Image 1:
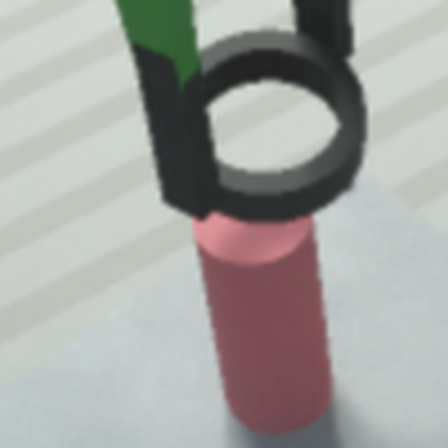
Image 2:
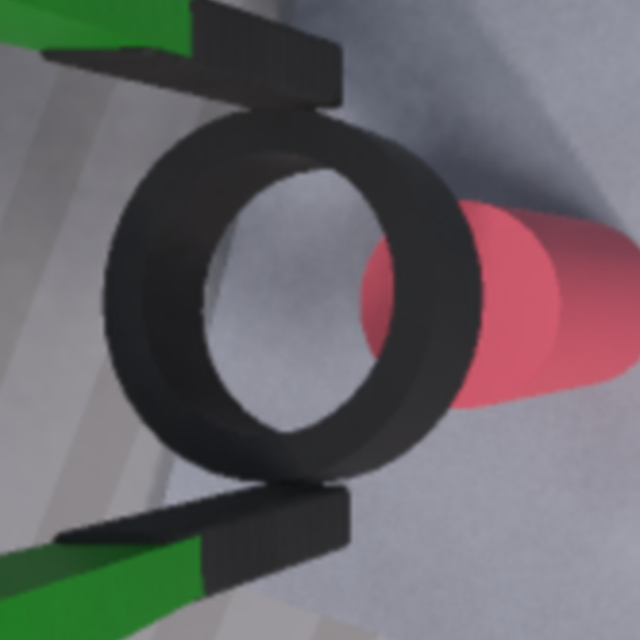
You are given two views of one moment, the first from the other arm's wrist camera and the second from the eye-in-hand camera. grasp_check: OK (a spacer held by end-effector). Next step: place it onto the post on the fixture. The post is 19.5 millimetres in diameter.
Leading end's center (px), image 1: (267, 141)
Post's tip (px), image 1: (252, 216)
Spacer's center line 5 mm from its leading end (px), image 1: (266, 122)
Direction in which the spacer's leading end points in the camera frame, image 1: [0.05, 0.65, 0.76]
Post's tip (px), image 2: (459, 305)
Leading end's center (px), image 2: (321, 303)
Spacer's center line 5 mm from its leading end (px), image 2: (289, 298)
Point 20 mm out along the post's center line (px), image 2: (384, 306)
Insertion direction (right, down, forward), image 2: [0.15, -0.06, 0.99]
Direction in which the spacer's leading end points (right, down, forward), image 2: [0.28, 0.04, 0.96]
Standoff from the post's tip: 21 mm
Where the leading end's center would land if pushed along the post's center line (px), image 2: (404, 302)
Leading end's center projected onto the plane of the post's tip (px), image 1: (279, 230)
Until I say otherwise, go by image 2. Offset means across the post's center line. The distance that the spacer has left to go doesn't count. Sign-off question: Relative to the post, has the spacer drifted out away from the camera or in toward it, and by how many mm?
Out away from the camera, 5 mm
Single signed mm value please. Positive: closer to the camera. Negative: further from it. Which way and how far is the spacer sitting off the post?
-5
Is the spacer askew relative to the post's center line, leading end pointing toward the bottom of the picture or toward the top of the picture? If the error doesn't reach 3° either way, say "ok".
Down
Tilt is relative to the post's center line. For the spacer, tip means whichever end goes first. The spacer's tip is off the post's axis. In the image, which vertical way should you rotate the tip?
Up
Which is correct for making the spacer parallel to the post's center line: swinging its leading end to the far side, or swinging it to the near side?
Far side
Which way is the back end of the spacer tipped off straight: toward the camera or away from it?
The back end is tipped away from the camera.
